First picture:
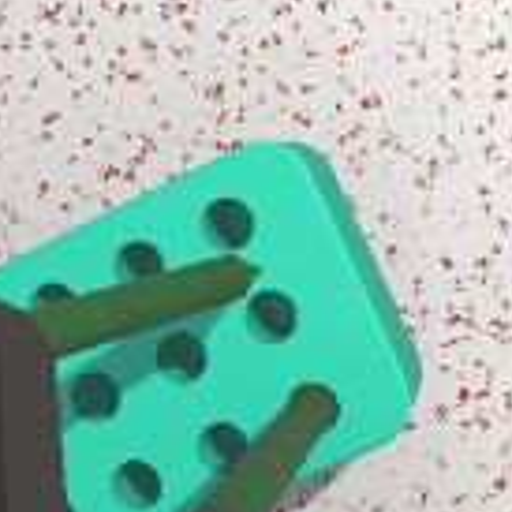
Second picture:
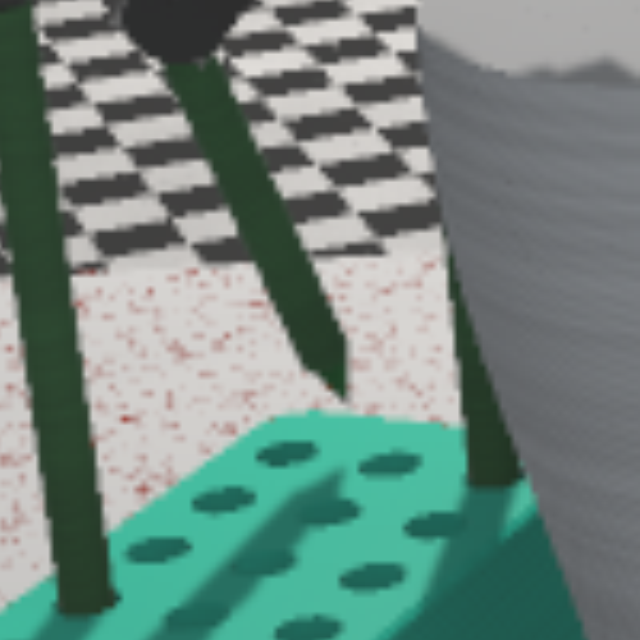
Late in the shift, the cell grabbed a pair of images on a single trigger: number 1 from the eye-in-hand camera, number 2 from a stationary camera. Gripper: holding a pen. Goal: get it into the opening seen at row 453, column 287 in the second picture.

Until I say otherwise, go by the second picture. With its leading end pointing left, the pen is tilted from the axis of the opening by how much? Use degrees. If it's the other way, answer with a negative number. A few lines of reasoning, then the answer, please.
Leading end at (347, 403)
50 mm back along its center line: (220, 128)
If it were straight, that would be at (308, 67)
The difference has a component of 95.0 px left
At about 7.55 px/mm, that's 95.0 / 7.55 = 12.6 mm
Its back end leans asin(12.6 / 50) = 15° that way, so its leading end points right
So: -15

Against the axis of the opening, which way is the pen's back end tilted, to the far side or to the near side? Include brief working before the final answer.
If it were straight, the pen would be seen about 68° from end-on
It's seen about 54° from end-on
Its back end leans 68 - 54 = 14° to the near side, so its leading end points to the far side
So: near side
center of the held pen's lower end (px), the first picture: (260, 268)
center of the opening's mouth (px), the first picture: (227, 224)
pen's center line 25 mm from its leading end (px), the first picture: (174, 294)
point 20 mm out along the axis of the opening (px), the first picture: (202, 230)
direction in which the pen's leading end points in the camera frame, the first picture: [0.62, -0.18, 0.76]
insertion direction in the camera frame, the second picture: [0.04, 0.94, 0.33]
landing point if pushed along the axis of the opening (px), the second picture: (353, 450)
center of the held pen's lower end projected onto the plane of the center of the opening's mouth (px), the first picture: (267, 265)
